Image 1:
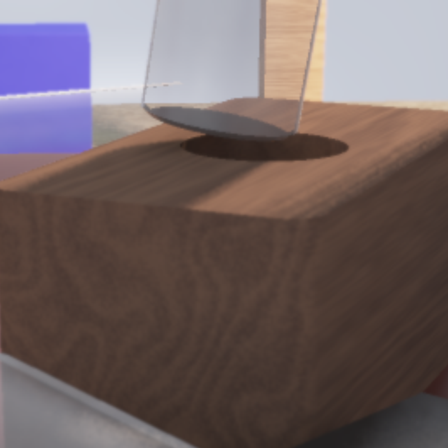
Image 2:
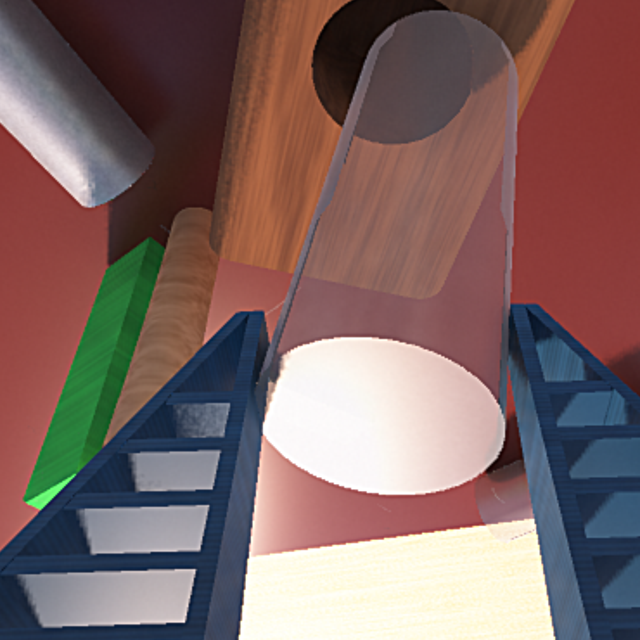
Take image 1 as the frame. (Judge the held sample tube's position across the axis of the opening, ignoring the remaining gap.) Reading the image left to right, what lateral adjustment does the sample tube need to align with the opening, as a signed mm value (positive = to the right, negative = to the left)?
+7.3 mm

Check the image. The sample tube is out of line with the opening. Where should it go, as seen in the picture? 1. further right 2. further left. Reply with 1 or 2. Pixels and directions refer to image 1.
1

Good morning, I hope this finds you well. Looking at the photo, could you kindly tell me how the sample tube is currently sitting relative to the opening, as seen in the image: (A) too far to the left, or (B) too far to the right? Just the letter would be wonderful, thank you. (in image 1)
A

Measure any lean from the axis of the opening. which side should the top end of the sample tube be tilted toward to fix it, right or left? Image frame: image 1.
left

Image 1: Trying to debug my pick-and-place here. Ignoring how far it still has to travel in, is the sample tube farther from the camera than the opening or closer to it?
Farther

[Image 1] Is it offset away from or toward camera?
Away
